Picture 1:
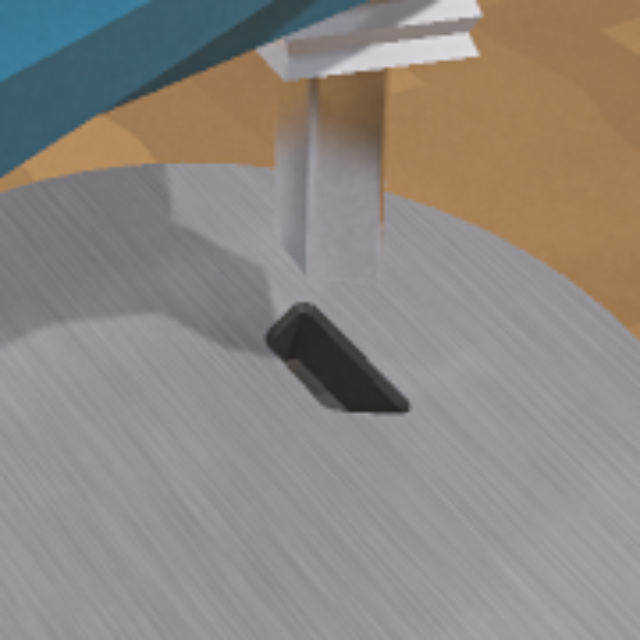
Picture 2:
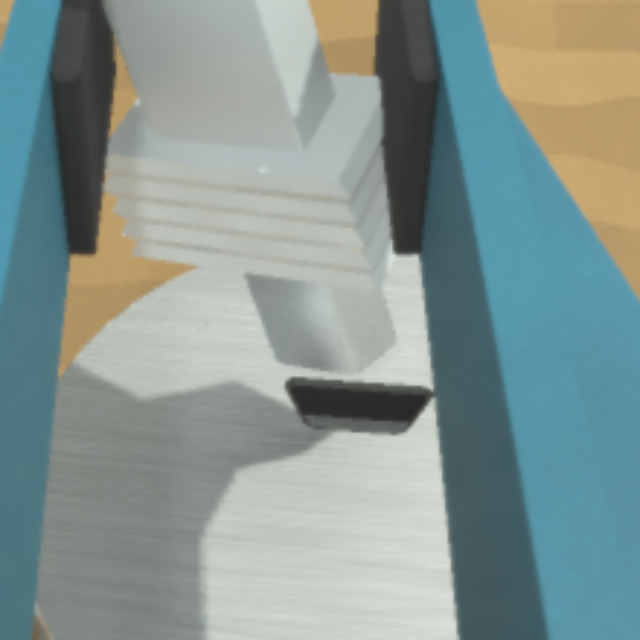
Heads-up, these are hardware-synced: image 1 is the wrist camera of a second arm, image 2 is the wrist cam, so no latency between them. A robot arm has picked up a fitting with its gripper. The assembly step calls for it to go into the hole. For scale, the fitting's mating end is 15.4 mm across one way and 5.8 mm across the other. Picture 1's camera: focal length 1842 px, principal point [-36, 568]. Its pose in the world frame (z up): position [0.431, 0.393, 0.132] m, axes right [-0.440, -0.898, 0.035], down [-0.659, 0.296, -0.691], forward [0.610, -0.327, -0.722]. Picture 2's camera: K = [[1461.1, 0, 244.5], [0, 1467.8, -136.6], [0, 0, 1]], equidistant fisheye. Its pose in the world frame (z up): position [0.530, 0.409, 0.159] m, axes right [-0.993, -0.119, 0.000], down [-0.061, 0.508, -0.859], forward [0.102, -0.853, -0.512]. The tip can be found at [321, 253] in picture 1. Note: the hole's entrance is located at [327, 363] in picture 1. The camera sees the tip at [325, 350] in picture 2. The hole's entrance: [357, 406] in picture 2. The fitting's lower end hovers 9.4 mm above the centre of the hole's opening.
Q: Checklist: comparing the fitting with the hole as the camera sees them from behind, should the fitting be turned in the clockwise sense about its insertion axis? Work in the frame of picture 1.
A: No
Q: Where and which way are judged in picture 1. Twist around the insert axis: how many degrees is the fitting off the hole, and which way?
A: 18°, clockwise
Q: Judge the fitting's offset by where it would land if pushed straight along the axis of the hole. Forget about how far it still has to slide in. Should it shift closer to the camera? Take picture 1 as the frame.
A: Yes
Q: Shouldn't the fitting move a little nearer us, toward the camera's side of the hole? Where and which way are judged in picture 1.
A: Yes
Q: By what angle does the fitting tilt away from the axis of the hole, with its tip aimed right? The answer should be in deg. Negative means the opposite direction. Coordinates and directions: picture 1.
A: 10
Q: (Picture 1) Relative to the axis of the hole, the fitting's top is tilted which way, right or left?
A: Left
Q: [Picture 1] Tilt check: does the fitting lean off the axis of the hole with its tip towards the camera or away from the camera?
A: Towards
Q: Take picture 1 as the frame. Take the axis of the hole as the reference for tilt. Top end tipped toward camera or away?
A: away
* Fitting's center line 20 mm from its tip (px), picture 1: [326, 24]
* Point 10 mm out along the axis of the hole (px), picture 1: [348, 273]
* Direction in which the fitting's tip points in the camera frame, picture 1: [0.08, 0.84, 0.54]
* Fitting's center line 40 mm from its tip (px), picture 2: [227, 68]
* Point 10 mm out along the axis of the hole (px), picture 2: [362, 350]
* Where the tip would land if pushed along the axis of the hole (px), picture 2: [322, 403]
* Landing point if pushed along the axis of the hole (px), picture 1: [303, 337]
